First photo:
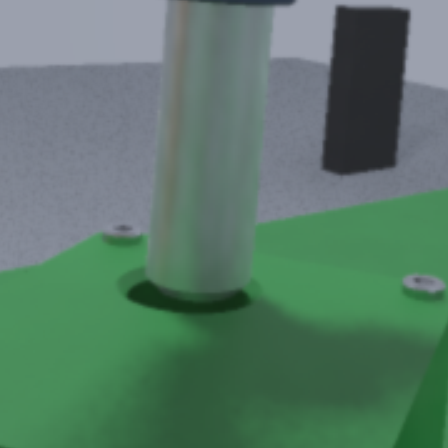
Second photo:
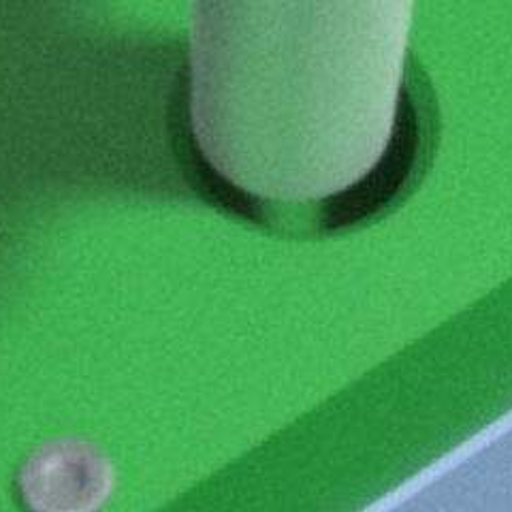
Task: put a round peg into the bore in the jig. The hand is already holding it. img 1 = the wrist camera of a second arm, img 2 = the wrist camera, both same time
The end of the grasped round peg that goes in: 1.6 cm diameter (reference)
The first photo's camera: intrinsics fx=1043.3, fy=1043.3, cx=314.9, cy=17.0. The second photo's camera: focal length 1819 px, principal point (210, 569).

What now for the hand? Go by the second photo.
It's lined up and straight, so push it straight in.
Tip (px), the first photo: (197, 287)
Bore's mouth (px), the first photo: (189, 286)
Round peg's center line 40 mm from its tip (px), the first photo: (218, 26)
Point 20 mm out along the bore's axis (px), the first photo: (200, 158)
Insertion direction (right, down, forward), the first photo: [-0.09, 0.99, 0.08]
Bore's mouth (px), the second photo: (303, 119)
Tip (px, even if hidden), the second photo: (290, 125)
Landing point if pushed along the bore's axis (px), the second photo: (290, 126)
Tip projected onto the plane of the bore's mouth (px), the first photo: (197, 288)
